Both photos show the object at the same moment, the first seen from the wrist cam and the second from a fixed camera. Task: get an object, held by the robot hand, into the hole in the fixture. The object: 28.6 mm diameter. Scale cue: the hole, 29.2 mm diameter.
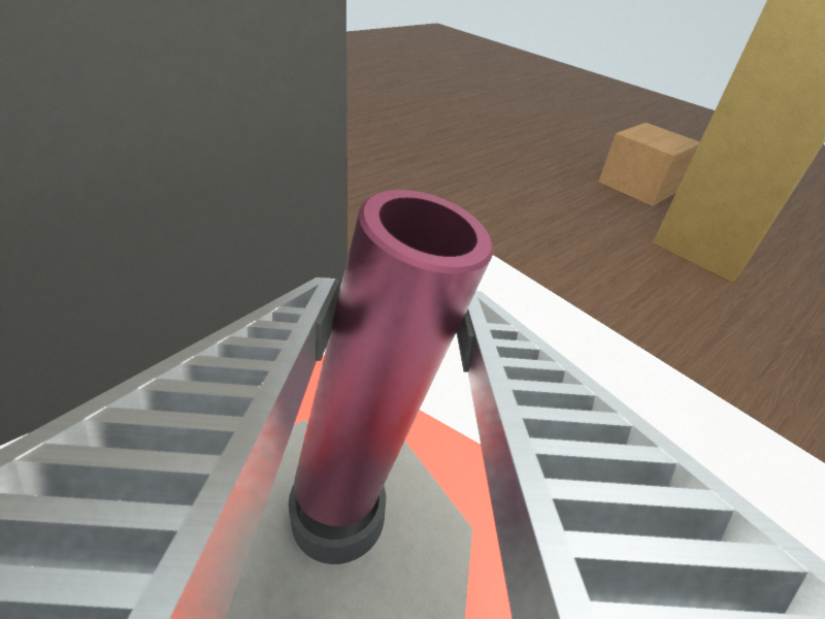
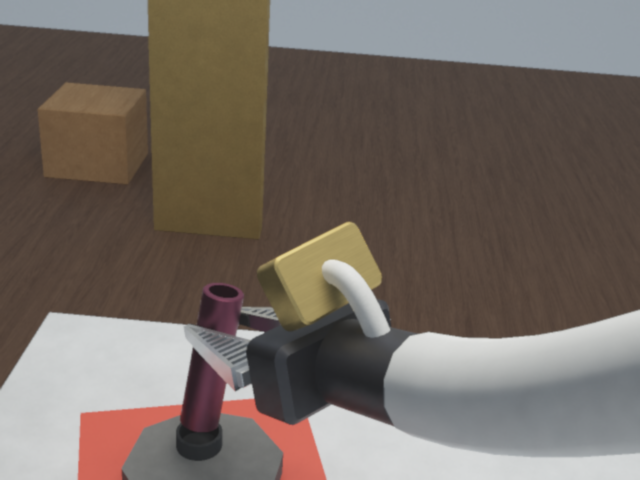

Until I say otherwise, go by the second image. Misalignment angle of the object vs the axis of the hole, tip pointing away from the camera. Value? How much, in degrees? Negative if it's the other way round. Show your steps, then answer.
Tip at (199, 420)
50 mm back along its center line: (210, 360)
If it were straight, that would be at (199, 364)
The difference has a component of 4.8 px away from the camera
At about 0.85 px/mm, that's 4.8 / 0.85 = 5.6 mm
Its tail end leans asin(5.6 / 50) = 6° that way, so its tip points towards the camera
Answer: -6

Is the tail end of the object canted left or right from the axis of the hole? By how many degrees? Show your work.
Tip at (199, 420)
50 mm back along its center line: (210, 360)
If it were straight, that would be at (199, 364)
The difference has a component of 11.4 px right
At about 1.44 px/mm, that's 11.4 / 1.44 = 7.9 mm
Its tail end leans asin(7.9 / 50) = 9° that way, so its tip points left
Answer: Right, 9°
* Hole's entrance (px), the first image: (337, 497)
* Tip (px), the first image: (337, 483)
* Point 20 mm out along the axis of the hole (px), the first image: (336, 466)
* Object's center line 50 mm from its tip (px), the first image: (369, 392)
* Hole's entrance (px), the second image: (199, 430)
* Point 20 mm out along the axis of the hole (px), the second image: (199, 409)
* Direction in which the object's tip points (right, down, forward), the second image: [-0.21, 0.92, 0.34]
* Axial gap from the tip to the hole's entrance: 9.5 mm
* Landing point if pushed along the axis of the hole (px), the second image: (199, 431)
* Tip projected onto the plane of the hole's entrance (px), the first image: (337, 498)
